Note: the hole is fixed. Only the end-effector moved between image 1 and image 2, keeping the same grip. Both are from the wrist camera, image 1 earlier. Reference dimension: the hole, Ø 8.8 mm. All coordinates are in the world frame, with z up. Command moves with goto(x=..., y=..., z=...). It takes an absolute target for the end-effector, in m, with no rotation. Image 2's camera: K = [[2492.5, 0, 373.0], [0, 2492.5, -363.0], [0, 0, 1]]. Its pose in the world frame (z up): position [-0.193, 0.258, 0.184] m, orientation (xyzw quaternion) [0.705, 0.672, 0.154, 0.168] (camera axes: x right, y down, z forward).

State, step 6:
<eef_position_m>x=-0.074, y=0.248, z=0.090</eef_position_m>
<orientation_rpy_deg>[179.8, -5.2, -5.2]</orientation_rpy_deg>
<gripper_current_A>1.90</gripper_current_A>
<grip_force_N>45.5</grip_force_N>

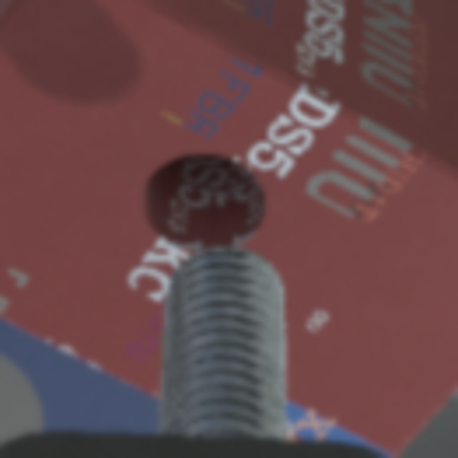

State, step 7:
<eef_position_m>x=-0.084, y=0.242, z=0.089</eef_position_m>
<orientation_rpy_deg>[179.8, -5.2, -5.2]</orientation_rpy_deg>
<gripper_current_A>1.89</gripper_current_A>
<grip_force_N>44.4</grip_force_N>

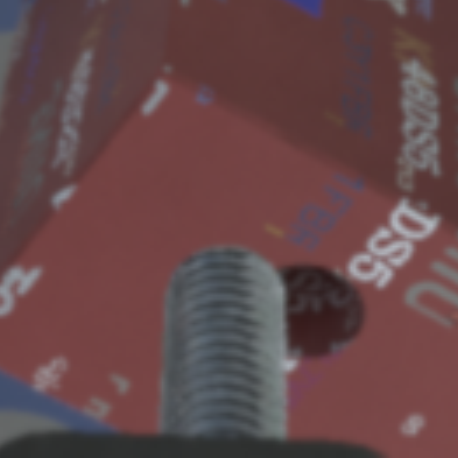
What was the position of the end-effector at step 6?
x=-0.074, y=0.248, z=0.090
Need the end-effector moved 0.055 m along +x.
goto(x=-0.029, y=0.242, z=0.089)
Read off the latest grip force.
44.4 N
